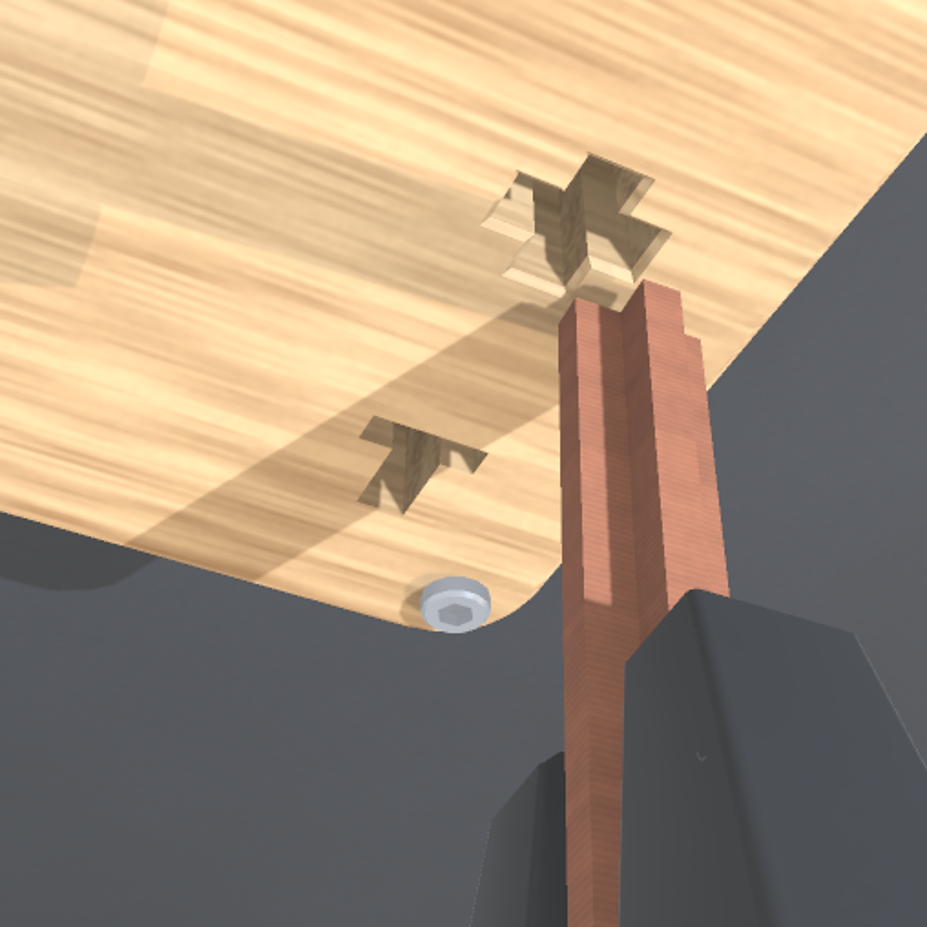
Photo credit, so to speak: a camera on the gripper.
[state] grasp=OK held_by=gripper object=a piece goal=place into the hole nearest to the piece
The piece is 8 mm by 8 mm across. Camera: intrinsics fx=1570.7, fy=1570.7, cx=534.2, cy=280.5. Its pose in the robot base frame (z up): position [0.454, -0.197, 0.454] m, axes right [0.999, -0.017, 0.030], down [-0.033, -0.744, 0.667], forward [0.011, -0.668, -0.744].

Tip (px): (629, 326)
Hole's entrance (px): (576, 228)
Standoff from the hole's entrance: 2.0 mm
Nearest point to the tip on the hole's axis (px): (578, 252)
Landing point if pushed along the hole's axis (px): (626, 302)
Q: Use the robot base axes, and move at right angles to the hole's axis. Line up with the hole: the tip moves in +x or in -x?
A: -x
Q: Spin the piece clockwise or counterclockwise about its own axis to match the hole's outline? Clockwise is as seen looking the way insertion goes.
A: Clockwise
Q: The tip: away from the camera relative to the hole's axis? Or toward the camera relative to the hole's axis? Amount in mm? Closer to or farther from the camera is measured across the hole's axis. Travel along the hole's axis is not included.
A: Away, 6.0 mm
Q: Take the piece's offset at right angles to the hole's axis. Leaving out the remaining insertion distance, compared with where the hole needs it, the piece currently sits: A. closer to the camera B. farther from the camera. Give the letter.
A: B
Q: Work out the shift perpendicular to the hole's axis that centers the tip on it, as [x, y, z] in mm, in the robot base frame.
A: [-2.9, 5.8, 0.0]
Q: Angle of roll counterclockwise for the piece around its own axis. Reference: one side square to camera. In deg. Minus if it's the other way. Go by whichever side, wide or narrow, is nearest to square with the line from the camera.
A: -30
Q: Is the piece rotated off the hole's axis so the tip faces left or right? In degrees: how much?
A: Right, 2°
